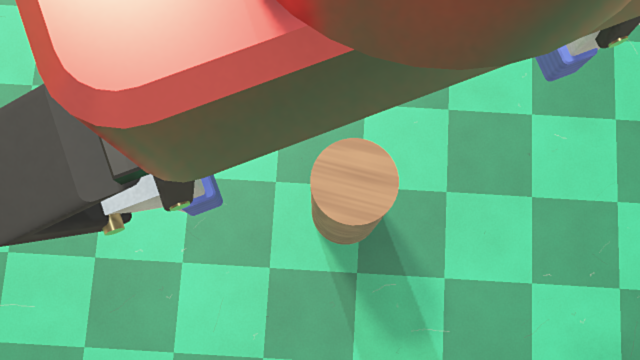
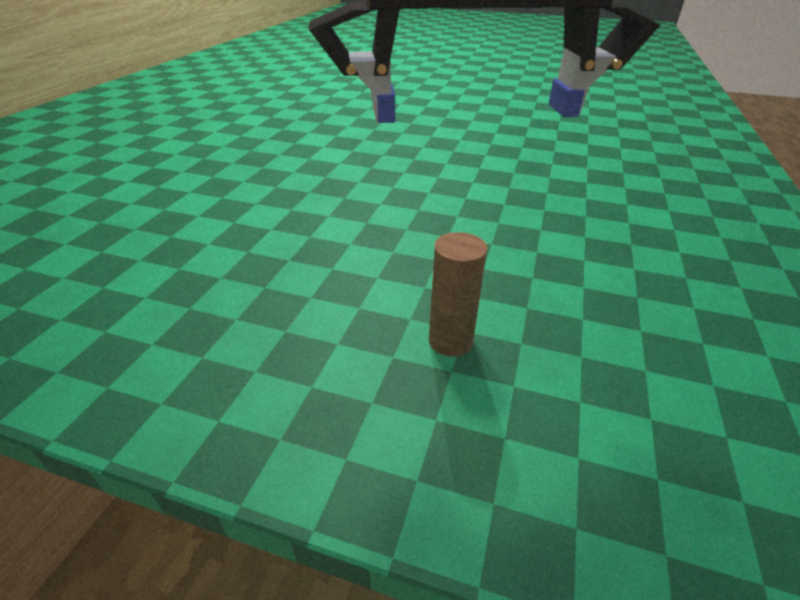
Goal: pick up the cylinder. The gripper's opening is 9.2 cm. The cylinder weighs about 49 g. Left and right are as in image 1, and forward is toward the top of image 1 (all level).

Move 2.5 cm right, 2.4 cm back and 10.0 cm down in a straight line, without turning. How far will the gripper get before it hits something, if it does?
All the way
